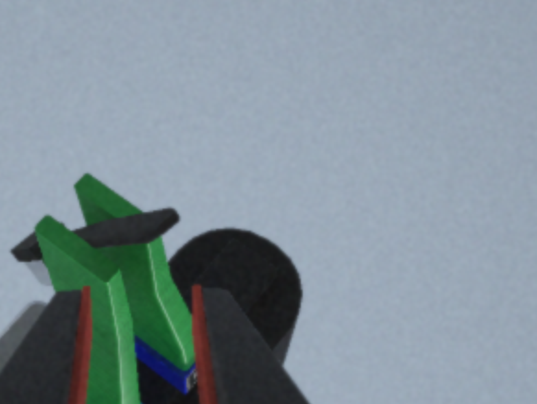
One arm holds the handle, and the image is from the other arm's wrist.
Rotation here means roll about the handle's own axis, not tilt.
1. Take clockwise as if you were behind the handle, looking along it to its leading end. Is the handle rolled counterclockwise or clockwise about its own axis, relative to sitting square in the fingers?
counterclockwise
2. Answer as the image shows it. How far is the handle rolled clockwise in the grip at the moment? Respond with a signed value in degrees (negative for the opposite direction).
8
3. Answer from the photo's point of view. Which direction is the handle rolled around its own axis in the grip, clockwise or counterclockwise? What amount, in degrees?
clockwise, 8°
